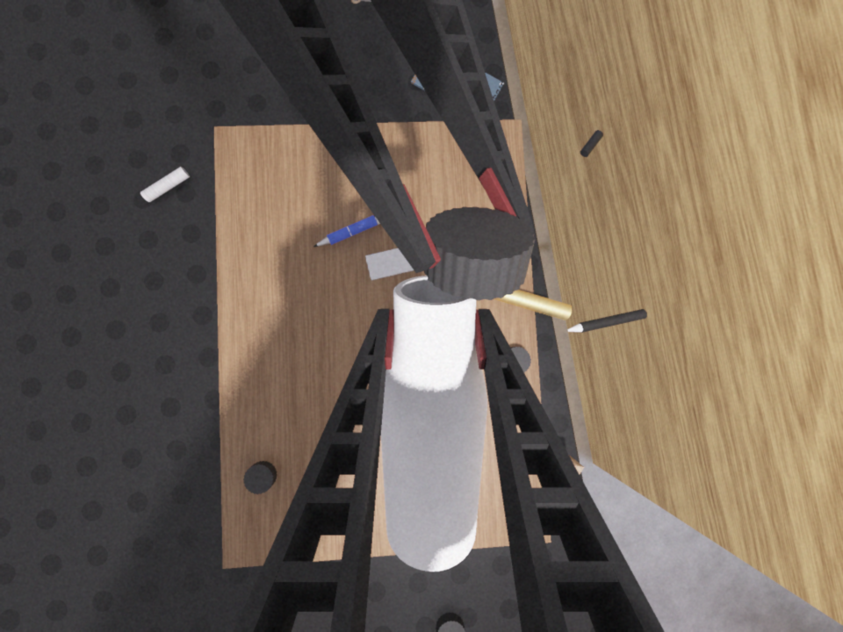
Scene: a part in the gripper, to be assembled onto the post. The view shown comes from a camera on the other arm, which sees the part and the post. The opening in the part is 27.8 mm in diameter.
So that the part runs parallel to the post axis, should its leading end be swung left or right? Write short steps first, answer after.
Leading end at (474, 268)
10 mm back along its center line: (478, 240)
If it were straight, that would be at (476, 237)
The difference has a component of 1.6 px right
At about 3.4 px/mm, that's 1.6 / 3.4 = 0.5 mm
Its rear end leans asin(0.5 / 10) = 3° that way, so its leading end points left
Answer: right
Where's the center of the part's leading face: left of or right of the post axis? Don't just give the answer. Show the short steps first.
Leading end at (474, 268), post at (434, 289)
Gap along the axis ≈ 7.6 mm
Pushed straight on, it lands at (472, 291)
Its miss has a component of 37.9 px right
Scale that way ≈ 3.12 px/mm
Offset = 37.9 / 3.12 = 12.1 mm
Answer: right
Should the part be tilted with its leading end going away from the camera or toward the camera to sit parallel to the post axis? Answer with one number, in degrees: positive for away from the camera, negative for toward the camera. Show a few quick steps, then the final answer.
If it were straight, the part would be seen about 71° from end-on
It's seen about 57° from end-on
Its rear end leans 71 - 57 = 14° toward the camera, so its leading end points away from the camera
Answer: -14
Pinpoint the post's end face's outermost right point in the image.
(474, 290)
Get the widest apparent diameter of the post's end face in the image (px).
80
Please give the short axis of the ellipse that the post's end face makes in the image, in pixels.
30
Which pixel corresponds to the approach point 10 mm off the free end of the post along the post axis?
(435, 259)
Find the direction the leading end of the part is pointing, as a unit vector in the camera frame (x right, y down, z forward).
[-0.02, 0.76, 0.65]
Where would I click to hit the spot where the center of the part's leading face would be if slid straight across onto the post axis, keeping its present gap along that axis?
(435, 266)
